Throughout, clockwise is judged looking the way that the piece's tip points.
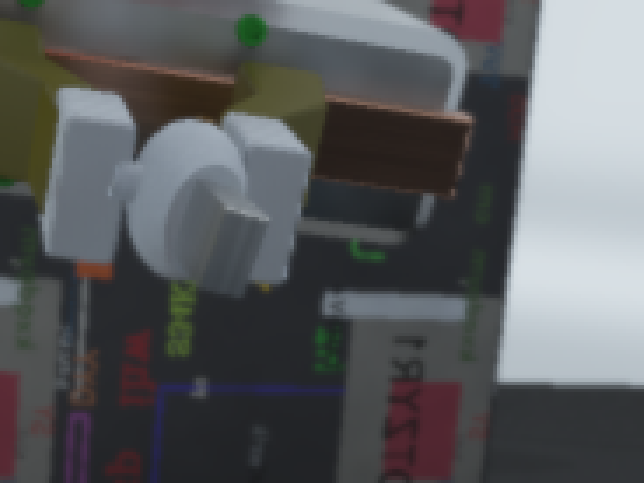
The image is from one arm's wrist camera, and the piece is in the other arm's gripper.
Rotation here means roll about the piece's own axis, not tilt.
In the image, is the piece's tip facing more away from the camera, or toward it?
Toward
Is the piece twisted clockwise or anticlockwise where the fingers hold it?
Anticlockwise
